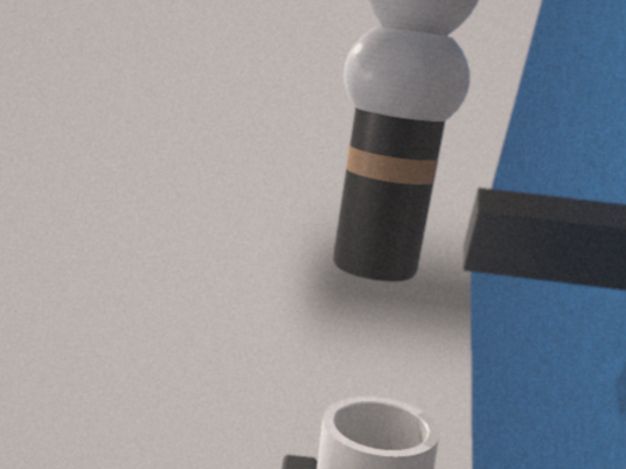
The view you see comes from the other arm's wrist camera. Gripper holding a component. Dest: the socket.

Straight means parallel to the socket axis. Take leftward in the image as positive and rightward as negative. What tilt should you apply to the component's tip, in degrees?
-2.4°

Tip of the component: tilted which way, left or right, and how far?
2.4° to the left

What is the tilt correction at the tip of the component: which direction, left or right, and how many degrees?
Right, 2.4°

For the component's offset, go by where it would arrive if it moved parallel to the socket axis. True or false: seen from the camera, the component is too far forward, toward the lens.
False

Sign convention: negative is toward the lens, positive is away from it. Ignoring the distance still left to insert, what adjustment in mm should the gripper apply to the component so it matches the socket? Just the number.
-2

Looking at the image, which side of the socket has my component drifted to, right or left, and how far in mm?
Left, 3 mm
